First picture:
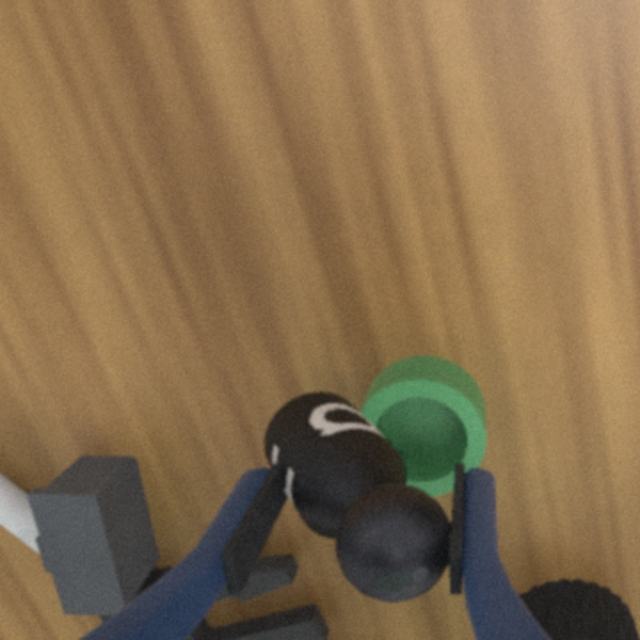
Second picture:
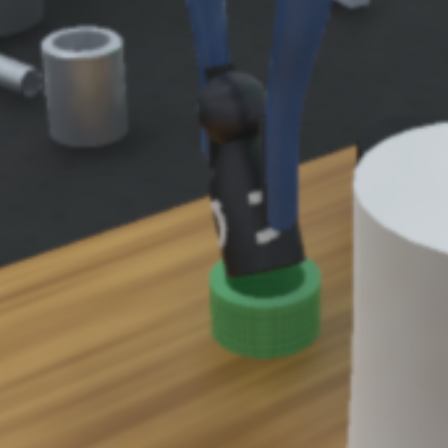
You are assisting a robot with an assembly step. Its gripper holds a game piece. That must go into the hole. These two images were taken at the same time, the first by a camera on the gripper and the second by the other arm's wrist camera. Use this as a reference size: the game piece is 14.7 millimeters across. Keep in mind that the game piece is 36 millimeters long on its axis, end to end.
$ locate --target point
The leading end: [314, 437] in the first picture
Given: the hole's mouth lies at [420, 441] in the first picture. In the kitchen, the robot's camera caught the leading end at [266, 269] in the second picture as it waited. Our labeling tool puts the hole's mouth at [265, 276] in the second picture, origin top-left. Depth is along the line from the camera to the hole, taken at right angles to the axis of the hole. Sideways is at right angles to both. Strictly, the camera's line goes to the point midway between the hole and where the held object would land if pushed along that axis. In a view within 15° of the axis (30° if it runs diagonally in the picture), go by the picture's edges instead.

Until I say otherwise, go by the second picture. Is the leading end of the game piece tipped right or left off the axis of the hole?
right
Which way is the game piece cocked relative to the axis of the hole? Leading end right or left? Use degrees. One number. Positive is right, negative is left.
10.8
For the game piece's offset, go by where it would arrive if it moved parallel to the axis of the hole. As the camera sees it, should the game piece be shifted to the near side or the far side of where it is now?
the far side
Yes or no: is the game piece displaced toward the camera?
Yes
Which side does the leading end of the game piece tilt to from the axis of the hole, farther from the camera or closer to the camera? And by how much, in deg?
closer, 28.4°
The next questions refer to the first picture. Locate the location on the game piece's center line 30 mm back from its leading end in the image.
[397, 545]
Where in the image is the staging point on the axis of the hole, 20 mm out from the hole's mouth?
[408, 505]
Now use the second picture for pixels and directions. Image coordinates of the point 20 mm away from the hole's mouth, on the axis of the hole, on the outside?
[264, 185]
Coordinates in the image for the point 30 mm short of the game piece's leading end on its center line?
[233, 104]
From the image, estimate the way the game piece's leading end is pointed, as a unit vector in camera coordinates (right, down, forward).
[0.20, 0.98, 0.00]
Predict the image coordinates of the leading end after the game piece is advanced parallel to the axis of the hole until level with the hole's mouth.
[267, 322]
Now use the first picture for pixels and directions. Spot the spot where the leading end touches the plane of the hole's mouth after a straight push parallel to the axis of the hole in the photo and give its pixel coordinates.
[329, 406]
